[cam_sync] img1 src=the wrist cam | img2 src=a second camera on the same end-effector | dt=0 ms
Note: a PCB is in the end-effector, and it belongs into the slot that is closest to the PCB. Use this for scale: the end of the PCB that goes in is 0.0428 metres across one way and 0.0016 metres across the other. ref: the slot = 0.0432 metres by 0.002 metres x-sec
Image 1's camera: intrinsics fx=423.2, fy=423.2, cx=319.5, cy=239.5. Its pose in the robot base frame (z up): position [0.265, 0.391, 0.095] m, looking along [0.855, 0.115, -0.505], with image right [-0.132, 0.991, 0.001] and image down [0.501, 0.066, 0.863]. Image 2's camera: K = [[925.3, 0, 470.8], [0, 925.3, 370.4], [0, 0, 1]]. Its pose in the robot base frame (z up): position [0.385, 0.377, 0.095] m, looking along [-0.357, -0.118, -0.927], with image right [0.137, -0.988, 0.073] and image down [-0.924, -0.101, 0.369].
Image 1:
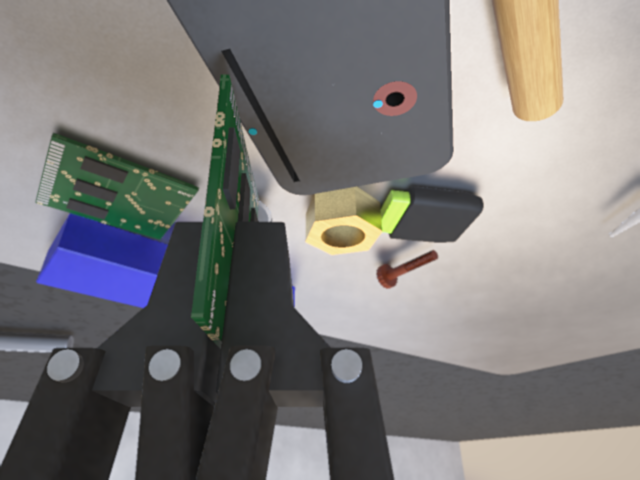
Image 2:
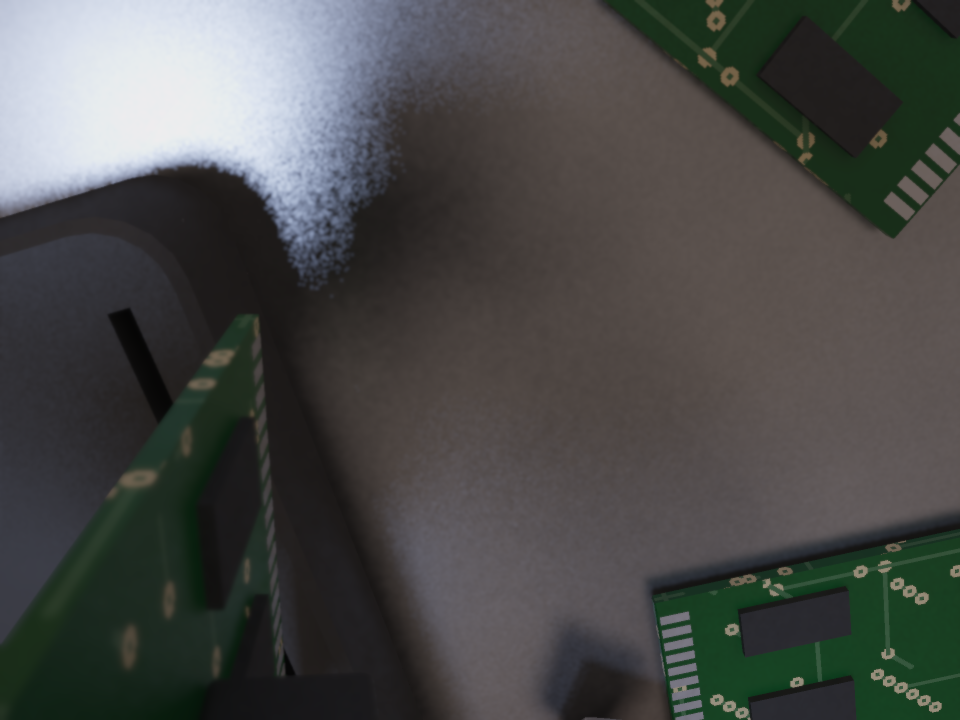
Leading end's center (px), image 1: (243, 148)
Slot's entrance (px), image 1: (267, 127)
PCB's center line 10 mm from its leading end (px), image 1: (240, 183)
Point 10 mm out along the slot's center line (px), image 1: (264, 159)
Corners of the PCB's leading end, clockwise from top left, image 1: (221, 74), (229, 74), (258, 197), (252, 197)
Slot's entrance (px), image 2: (217, 527)
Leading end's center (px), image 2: (267, 558)
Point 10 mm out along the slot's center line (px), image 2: (195, 593)
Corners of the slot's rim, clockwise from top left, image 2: (107, 314), (130, 307), (309, 704), (290, 709)
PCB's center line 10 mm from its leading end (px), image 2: (246, 626)
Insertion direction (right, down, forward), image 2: [-0.07, -0.37, 0.93]
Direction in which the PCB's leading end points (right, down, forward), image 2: [-0.05, -0.32, 0.95]
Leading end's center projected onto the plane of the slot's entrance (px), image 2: (276, 521)
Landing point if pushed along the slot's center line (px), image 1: (245, 128)

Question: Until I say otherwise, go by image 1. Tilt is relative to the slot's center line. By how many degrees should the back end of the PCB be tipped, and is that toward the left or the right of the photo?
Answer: 2°, toward the left.

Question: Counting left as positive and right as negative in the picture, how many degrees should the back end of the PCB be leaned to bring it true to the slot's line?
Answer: 2°

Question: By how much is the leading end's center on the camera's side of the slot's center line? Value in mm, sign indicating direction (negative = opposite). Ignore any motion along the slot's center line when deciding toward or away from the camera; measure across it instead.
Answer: -2

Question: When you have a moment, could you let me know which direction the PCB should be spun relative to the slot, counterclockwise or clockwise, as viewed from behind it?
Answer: Counterclockwise

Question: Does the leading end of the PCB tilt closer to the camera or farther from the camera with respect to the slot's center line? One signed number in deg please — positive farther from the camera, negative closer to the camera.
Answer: -3

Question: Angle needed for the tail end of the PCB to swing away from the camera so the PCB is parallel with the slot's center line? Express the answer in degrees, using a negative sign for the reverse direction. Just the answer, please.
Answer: -3

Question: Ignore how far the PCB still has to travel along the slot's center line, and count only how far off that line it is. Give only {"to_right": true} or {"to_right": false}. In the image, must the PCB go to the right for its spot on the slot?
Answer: {"to_right": true}

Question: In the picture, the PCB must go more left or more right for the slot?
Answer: More right

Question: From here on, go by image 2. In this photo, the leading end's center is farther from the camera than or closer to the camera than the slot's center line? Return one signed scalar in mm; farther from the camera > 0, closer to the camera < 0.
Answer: -2

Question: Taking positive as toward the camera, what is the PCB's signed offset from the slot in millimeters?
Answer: +2 mm
